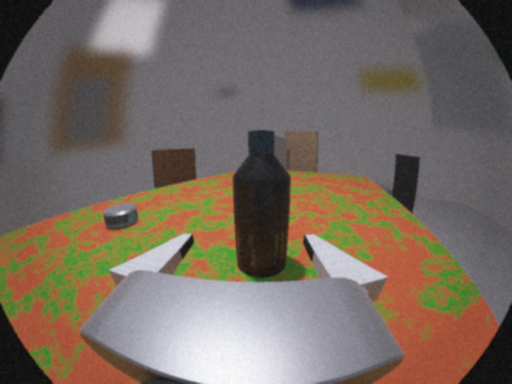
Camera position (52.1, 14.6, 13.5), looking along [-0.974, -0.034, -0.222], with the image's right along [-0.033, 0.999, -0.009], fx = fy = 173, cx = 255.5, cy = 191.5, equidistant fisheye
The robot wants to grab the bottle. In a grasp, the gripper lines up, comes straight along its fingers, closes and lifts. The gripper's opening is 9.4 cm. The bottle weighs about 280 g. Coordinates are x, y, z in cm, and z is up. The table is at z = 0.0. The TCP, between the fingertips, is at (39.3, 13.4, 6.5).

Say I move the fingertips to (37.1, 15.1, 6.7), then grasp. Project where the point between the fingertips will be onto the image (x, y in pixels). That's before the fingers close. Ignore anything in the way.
(267, 227)

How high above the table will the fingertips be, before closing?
6.7 cm

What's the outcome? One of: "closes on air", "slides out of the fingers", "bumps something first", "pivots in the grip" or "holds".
closes on air

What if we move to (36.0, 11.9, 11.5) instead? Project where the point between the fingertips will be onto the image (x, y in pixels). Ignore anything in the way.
(233, 174)

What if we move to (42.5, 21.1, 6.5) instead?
(351, 256)

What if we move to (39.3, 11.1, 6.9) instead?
(220, 234)

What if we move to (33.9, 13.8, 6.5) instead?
(254, 216)

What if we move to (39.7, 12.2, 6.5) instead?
(231, 242)

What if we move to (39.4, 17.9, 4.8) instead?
(299, 256)

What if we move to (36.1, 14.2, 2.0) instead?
(258, 261)
